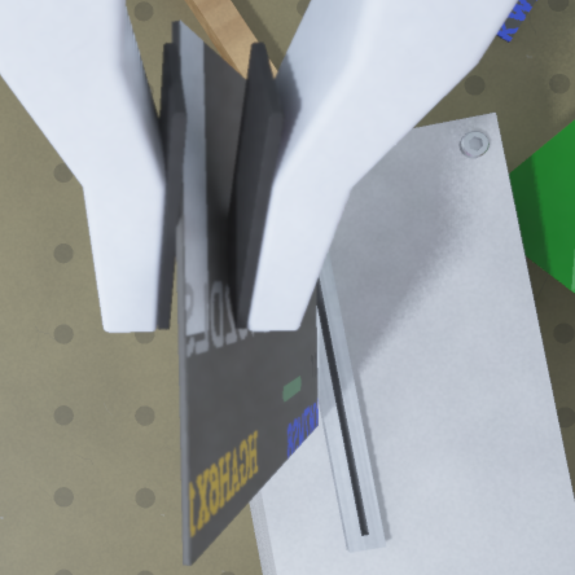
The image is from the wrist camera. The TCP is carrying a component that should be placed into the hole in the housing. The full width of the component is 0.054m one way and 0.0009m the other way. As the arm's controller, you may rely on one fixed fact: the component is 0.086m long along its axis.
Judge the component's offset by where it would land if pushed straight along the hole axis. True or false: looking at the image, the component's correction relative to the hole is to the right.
True
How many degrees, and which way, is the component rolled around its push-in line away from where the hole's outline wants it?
10° clockwise.
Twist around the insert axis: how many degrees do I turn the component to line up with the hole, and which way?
10°, counterclockwise
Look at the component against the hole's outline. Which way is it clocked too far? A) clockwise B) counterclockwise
A
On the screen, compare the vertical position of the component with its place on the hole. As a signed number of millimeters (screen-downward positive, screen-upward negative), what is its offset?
-21 mm
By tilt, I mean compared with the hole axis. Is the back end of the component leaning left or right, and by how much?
Left, 18°
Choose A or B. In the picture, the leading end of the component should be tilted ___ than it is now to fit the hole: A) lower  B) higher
A
